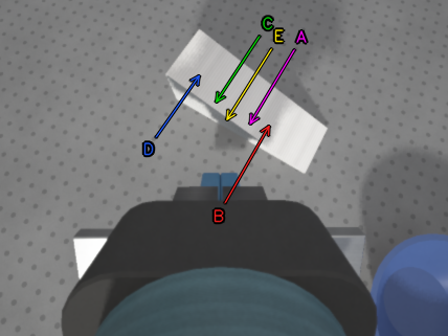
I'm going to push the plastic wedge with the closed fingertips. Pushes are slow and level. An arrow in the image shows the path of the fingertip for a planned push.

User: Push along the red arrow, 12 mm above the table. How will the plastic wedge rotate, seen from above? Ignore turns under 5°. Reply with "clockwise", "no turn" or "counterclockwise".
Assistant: counterclockwise
